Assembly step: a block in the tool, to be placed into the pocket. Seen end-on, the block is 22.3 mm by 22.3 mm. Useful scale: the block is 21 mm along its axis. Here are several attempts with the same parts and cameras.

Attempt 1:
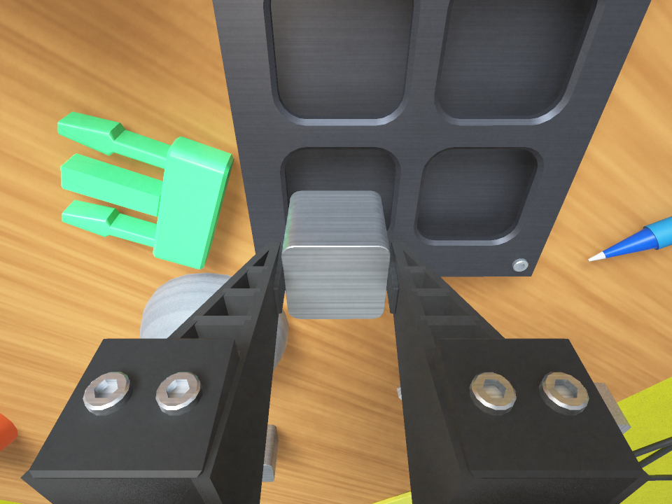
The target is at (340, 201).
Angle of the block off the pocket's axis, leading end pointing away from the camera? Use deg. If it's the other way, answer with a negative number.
-0.4
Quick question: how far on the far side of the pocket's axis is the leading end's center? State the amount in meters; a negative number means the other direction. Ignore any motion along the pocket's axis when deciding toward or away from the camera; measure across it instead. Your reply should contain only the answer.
0.0010
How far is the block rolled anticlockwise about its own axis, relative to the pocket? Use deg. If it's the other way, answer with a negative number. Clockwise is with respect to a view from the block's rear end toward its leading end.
0.0
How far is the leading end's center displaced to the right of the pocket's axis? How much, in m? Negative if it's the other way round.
-0.0013
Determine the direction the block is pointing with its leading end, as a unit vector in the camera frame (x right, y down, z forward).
[0.00, -0.64, 0.76]

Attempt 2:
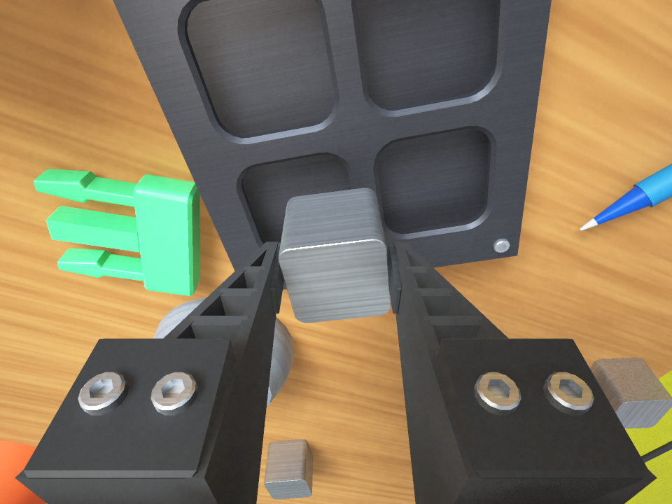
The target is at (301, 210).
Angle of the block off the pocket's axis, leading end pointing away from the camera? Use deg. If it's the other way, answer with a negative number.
0.0
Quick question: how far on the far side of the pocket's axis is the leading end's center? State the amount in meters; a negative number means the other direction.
-0.0019
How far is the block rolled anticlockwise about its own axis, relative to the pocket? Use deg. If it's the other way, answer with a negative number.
-2.6
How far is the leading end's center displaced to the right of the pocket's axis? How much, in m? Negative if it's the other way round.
0.0095
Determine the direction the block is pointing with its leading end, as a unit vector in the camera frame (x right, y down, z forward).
[-0.02, -0.62, 0.79]

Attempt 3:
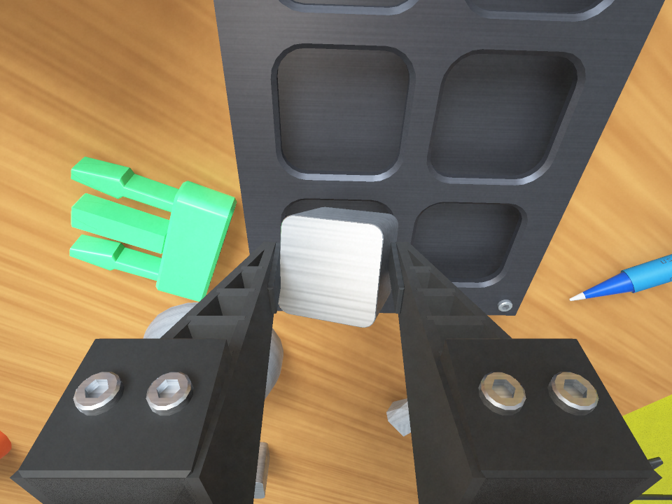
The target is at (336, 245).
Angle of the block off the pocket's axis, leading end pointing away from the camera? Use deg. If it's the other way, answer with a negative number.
28.4
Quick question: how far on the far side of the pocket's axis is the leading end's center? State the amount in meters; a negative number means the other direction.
-0.0066
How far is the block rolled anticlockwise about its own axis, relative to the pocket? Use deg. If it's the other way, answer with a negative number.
1.7
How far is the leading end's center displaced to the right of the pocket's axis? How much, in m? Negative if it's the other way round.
0.0043
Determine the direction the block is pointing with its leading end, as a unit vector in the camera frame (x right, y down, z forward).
[0.29, -0.19, 0.94]

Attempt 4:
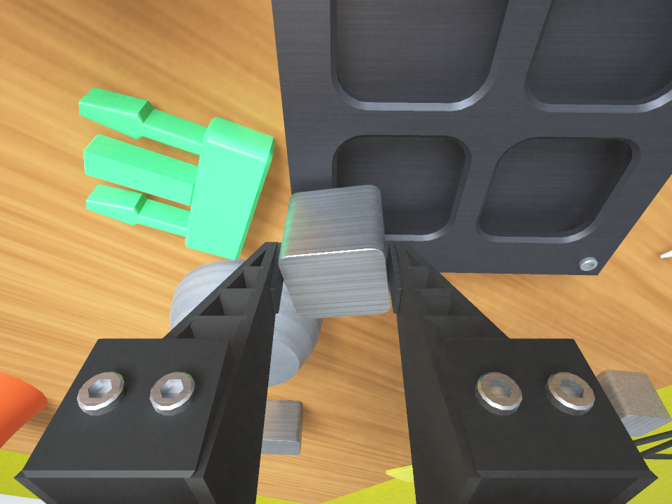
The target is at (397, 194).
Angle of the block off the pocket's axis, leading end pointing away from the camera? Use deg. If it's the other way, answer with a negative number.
0.0
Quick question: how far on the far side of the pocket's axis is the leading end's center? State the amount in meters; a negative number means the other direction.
0.0062
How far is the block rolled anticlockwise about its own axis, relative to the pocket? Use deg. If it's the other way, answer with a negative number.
9.1
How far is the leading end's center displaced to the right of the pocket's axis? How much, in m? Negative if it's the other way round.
-0.0147
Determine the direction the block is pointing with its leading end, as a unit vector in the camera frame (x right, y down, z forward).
[0.03, -0.72, 0.69]

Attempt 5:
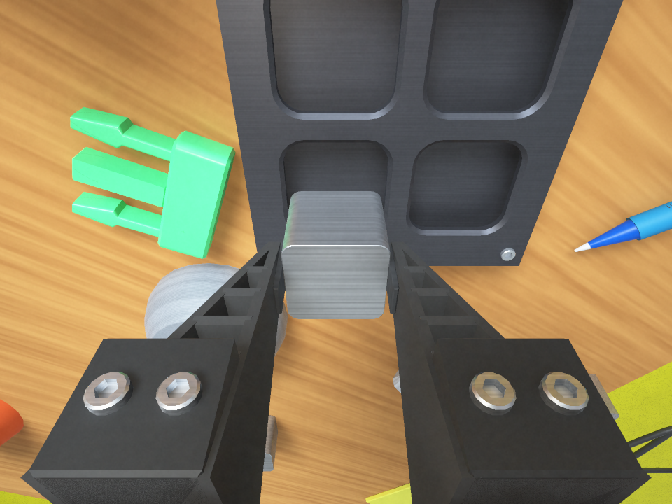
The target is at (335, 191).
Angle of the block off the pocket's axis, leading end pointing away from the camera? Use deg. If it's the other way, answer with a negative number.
0.0
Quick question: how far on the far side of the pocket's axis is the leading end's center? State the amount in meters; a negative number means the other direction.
0.0000
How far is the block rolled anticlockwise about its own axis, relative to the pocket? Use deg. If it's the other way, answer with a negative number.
0.0
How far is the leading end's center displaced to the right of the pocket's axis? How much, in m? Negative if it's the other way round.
0.0000
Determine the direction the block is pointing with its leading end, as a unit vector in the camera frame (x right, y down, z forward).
[0.00, -0.63, 0.77]

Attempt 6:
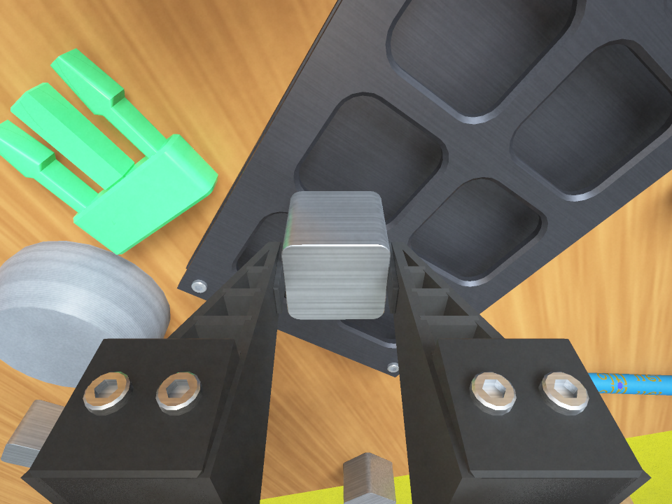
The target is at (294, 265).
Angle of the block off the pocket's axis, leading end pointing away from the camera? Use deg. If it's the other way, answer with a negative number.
0.0
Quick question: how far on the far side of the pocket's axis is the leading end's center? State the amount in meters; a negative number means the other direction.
-0.0193
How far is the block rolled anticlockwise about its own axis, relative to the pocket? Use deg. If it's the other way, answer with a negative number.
33.8
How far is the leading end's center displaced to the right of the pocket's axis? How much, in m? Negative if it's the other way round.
0.0107
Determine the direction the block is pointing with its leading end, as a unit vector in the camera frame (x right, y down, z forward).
[0.00, -0.63, 0.77]
